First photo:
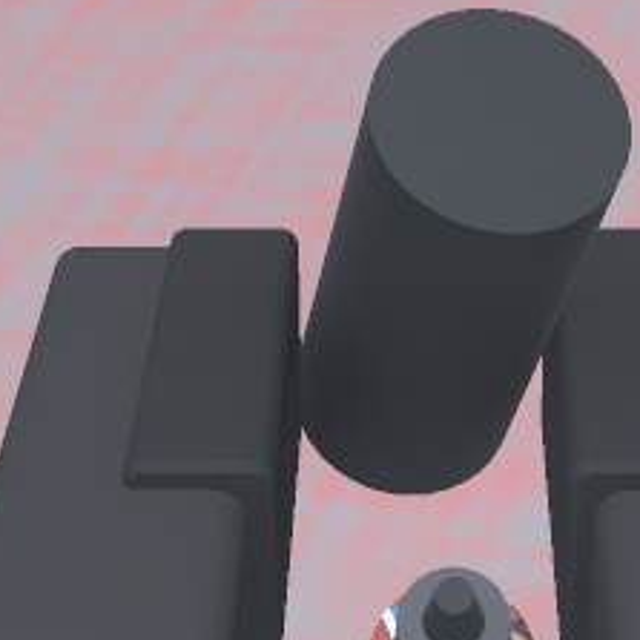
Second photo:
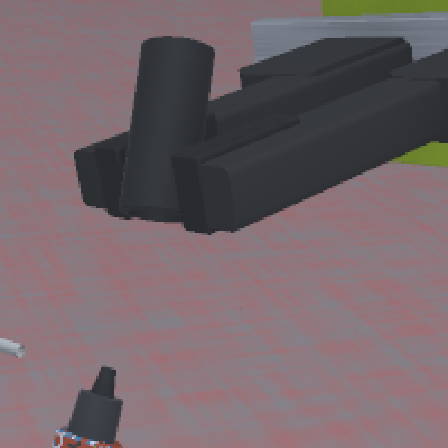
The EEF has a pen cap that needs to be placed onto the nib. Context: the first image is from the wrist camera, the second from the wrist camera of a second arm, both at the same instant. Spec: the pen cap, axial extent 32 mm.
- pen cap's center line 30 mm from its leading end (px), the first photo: (492, 141)
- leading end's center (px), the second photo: (155, 215)
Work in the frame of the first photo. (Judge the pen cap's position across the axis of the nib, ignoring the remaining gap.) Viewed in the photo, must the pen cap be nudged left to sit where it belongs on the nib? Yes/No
No
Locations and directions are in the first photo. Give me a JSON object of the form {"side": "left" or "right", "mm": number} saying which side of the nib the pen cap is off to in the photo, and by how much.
{"side": "left", "mm": 4}
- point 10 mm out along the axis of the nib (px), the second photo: (122, 318)
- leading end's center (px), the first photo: (402, 394)
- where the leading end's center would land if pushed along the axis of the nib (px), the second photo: (113, 370)
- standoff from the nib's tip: 30 mm
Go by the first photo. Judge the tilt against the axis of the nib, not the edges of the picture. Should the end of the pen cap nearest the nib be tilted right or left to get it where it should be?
right
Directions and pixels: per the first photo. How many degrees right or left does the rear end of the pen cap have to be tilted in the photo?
9° left.
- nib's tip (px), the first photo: (454, 595)
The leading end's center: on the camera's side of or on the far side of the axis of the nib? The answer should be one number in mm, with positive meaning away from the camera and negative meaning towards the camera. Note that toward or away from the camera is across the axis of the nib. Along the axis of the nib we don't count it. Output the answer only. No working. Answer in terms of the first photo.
2
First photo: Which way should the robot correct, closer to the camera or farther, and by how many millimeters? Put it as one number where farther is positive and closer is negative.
-2 mm
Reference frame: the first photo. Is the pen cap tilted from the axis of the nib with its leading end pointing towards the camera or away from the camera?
towards
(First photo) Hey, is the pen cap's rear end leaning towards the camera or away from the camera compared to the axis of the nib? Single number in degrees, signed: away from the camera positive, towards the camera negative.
2
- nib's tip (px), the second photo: (109, 367)
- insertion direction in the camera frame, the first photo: [-0.01, 0.56, 0.83]
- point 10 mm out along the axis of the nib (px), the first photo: (456, 544)
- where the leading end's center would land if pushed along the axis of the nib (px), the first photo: (405, 571)
